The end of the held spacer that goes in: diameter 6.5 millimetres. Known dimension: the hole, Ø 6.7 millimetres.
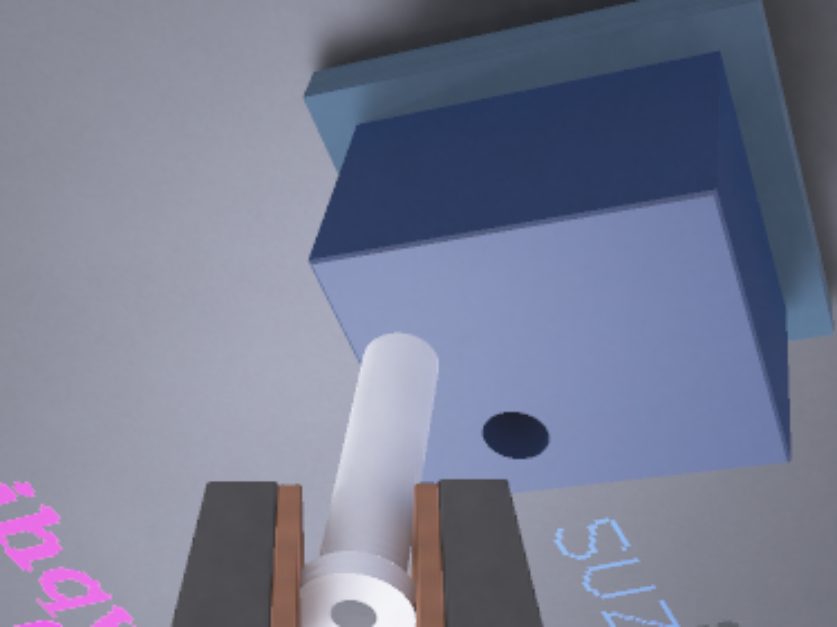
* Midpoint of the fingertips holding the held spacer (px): (358, 532)
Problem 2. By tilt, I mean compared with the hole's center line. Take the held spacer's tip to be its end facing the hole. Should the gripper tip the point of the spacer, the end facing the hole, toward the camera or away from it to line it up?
Toward the camera
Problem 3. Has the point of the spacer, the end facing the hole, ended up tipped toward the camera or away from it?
Away from it
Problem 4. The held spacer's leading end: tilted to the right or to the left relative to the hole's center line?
Left
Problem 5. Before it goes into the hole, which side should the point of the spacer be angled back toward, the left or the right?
It should be angled back toward the right.
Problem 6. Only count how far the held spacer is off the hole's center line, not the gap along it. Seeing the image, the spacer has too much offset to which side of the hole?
The left
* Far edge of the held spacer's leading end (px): (396, 390)
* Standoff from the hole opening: 12 mm
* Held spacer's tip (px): (401, 362)
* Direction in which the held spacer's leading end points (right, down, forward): [0.08, -0.59, 0.80]
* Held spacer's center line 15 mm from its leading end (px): (377, 489)
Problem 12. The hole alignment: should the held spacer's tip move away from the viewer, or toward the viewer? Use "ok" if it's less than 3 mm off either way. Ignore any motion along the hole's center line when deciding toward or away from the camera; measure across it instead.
Away
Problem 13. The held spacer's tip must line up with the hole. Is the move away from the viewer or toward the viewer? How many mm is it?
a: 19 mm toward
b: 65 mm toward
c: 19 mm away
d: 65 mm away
c
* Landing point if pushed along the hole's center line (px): (425, 270)
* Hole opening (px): (515, 435)
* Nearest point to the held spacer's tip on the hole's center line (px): (500, 531)
